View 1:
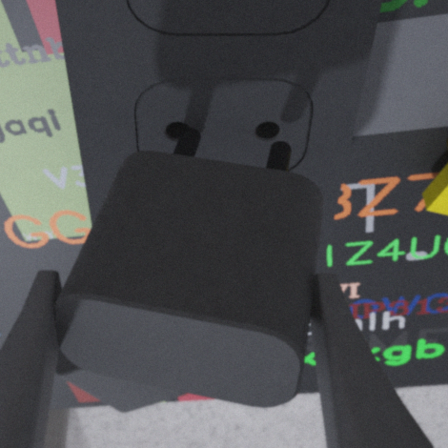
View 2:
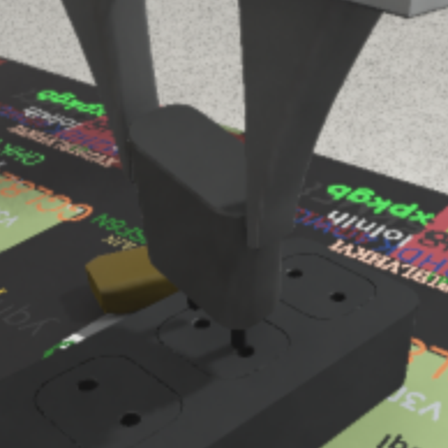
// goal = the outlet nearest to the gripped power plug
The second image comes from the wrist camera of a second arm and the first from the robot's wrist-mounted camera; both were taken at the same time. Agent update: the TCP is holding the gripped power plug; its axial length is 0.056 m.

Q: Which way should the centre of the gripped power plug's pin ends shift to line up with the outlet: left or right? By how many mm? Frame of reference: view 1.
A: 2.7 mm left
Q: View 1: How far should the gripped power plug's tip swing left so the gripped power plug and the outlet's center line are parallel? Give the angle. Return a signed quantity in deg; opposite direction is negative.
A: 12
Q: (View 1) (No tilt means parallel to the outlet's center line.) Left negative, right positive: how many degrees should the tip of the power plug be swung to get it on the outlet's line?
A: -12°
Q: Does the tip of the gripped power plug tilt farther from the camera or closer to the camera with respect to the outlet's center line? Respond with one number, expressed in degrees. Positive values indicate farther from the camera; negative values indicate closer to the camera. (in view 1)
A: 10
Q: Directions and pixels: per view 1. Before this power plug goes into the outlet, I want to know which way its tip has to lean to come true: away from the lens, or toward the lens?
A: Toward the lens
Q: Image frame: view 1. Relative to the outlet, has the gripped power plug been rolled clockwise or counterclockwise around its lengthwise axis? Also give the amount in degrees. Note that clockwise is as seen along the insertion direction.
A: 1 degree clockwise
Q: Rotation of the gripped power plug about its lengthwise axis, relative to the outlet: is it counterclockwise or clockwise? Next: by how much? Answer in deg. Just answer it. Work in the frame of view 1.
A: 1 degree clockwise
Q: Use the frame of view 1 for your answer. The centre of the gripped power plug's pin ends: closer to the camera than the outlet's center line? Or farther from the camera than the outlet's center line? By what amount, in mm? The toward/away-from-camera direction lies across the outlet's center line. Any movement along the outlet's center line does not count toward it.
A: 0.4 mm farther
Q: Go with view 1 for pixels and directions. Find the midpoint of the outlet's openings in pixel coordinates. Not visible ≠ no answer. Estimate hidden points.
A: [222, 131]
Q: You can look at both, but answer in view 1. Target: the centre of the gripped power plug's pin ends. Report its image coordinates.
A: [235, 141]
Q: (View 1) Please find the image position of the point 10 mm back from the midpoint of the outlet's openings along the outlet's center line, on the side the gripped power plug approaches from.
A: [224, 166]
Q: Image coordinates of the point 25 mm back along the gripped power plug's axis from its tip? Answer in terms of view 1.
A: [212, 220]
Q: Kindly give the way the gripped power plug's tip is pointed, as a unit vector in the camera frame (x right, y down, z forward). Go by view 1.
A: [0.23, -0.61, 0.76]
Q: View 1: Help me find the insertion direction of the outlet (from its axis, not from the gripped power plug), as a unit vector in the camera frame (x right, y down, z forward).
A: [0.02, -0.74, 0.67]
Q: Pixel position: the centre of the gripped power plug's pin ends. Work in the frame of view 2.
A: [216, 324]
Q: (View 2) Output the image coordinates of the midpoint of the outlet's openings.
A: [222, 336]
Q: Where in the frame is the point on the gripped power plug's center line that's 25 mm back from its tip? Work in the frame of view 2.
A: [212, 261]
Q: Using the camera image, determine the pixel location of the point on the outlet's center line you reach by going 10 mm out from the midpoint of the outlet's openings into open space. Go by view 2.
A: [220, 307]
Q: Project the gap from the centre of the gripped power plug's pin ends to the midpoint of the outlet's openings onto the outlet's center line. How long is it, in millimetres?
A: 2.6 mm
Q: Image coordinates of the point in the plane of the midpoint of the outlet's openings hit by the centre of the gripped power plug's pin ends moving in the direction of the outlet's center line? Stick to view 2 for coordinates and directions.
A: [217, 332]
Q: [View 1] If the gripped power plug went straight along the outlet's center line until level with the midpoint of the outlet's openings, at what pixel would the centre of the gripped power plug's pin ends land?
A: [235, 132]
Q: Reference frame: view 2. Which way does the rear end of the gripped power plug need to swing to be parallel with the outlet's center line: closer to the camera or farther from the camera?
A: farther
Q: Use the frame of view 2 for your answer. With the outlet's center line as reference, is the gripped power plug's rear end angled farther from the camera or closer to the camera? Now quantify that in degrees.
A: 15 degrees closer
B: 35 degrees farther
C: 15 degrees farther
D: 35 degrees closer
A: A
